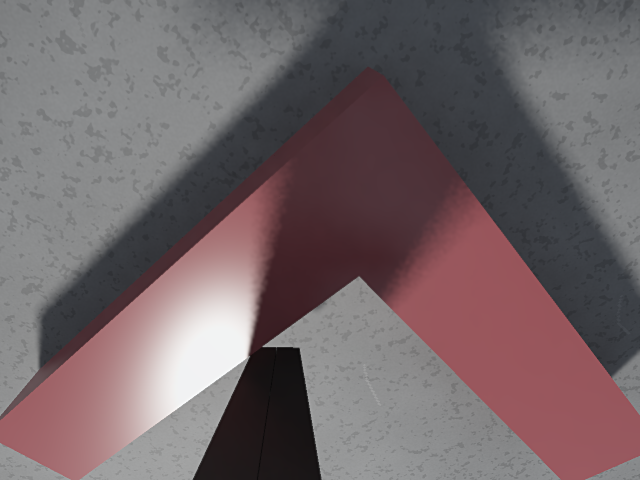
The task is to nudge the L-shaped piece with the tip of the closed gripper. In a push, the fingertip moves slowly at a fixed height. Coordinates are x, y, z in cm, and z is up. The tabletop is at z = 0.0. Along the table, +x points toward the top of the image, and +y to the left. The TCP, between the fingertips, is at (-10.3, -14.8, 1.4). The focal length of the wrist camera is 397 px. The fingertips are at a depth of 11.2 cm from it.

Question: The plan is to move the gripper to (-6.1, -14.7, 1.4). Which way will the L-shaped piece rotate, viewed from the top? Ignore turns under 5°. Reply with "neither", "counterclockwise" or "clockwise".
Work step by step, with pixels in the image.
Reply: The push goes from (278, 363) to (263, 228).
In the image, it goes mostly up.
The center of mass is at (336, 319). Projected to the push's height, it's at (337, 325).
The push's line passes left of the center of mass.
Pushing up, left of the center of mass, turns it clockwise.
Answer: clockwise

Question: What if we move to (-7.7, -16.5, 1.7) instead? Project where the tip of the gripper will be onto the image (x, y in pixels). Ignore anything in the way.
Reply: (342, 291)

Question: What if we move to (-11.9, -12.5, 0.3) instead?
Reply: (212, 374)
